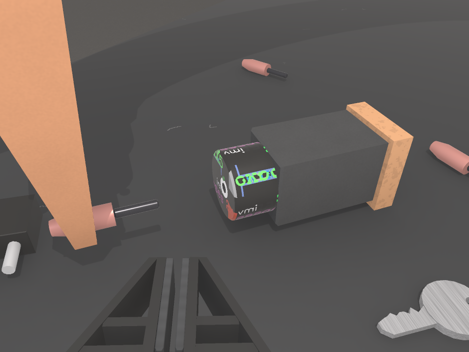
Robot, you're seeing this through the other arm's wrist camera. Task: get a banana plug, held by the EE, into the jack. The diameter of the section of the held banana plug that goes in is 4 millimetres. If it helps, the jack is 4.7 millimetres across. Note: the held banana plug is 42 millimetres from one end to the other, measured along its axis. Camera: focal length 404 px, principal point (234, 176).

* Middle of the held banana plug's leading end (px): (158, 203)
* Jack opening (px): (224, 187)
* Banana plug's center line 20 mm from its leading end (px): (108, 215)
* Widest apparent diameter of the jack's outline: 11 px
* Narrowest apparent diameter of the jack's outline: 3 px
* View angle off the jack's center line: 75°
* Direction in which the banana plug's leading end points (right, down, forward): [0.93, -0.21, 0.29]
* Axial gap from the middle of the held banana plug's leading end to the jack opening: 28.6 mm
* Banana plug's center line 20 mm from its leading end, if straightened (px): (108, 215)
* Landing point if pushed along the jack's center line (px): (224, 188)
